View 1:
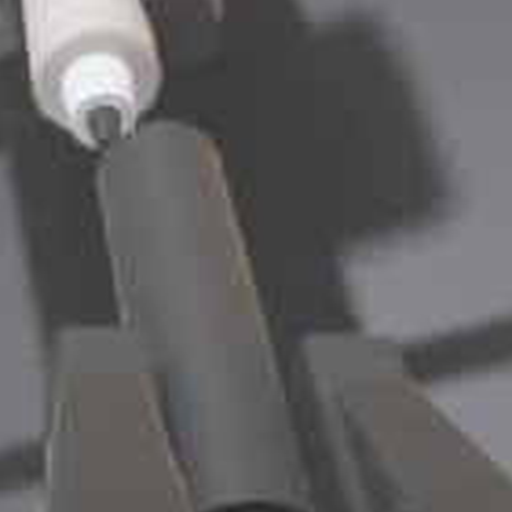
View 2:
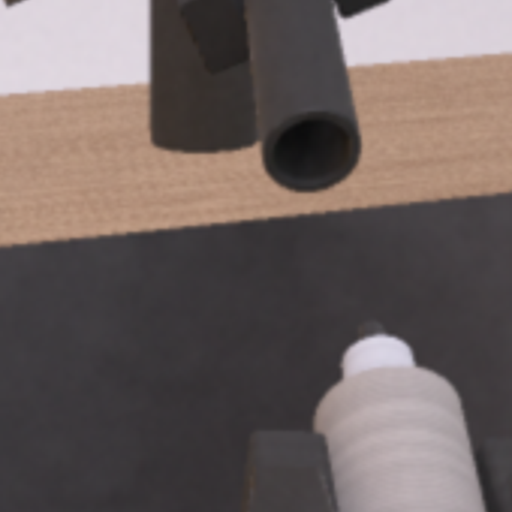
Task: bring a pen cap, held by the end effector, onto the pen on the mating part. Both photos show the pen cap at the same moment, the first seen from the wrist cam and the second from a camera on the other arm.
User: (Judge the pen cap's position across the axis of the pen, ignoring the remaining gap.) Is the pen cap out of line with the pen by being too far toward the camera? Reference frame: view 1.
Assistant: Yes

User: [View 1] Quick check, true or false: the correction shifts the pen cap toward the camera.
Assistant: False

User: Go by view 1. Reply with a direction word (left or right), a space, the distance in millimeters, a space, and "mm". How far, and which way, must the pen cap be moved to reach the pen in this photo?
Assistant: left 4 mm

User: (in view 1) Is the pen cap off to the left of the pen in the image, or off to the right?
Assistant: It's off to the right.
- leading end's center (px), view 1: (157, 170)
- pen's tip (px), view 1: (107, 146)
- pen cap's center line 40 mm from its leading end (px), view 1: (221, 458)
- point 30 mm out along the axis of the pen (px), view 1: (138, 317)
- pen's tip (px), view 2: (371, 329)
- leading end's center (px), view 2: (311, 152)
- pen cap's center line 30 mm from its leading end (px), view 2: (291, 23)
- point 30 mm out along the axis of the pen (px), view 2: (343, 171)
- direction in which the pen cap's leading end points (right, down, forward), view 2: [-0.04, 0.73, -0.69]
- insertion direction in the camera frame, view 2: [-0.04, 0.73, -0.68]
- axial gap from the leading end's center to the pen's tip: 20 mm
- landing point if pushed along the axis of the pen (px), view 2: (328, 263)
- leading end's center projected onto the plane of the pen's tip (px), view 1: (133, 62)

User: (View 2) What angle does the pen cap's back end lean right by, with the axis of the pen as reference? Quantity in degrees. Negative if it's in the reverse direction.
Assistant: 0
